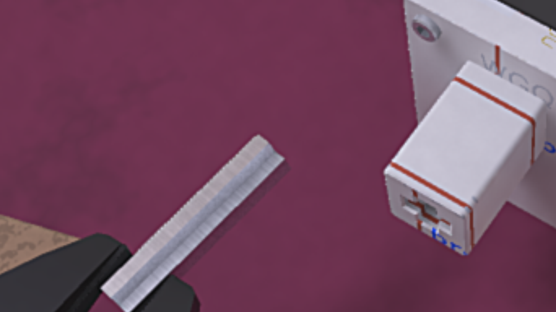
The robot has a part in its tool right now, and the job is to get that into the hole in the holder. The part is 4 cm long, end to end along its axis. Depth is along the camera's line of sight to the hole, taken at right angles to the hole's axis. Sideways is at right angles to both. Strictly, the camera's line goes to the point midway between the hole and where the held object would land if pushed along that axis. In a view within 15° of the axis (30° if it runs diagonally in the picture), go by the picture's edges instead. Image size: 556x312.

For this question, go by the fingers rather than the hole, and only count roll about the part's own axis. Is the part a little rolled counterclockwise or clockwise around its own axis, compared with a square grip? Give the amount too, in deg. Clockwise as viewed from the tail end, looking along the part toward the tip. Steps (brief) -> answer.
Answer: Across its tip, its midline runs from (258, 141) to (288, 163)
Square in the fingers, that would run from (256, 138) to (290, 167)
So it's rolled about 16° counterclockwise
Answer: counterclockwise, 16 deg
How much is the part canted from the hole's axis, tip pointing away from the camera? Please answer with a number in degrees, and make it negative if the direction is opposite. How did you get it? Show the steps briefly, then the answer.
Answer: If it were straight, the part would be seen about 72° from end-on
It's seen about 81° from end-on
Its tail end leans 81 - 72 = 9° farther from the camera, so its tip points closer to the camera
Answer: -9
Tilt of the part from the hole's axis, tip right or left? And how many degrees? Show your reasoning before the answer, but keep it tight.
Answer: Tip at (273, 152)
30 mm back along its center line: (157, 265)
If it were straight, that would be at (174, 275)
The difference has a component of 21.2 px left
At about 5.58 px/mm, that's 21.2 / 5.58 = 3.8 mm
Its tail end leans asin(3.8 / 30) = 7° that way, so its tip points right
Answer: right, 7 deg
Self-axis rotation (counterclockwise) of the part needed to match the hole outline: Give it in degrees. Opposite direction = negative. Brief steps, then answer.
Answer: Across its tip, its midline runs from (258, 141) to (288, 163)
Matched to the hole, that would run from (256, 138) to (290, 167)
So it's rolled about 16° counterclockwise
Answer: -16
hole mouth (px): (425, 215)
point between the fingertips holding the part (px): (152, 264)
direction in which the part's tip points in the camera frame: [0.67, -0.71, 0.21]
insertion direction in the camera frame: [0.54, -0.77, 0.34]
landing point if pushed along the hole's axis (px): (290, 131)
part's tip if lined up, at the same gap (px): (409, 237)
